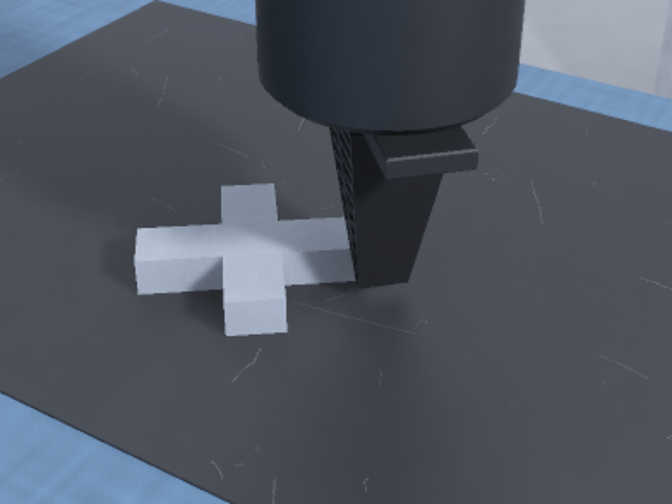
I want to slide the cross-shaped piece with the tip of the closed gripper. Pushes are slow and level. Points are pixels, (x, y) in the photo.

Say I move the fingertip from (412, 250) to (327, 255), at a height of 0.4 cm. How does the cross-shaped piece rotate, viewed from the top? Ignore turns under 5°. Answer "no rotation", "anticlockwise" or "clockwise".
no rotation

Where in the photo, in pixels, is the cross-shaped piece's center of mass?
(251, 254)
